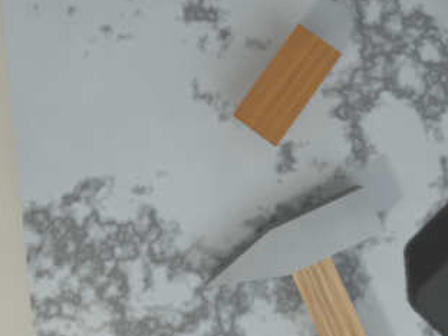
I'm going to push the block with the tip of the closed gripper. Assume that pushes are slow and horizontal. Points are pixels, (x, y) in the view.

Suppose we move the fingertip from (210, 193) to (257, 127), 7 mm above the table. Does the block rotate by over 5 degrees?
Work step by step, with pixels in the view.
In the view, it goes mostly up.
The center of mass is at (286, 86).
The push's line passes through the center of mass.
Pushing up, through the center of mass, slides it with almost no turn.
Answer: No
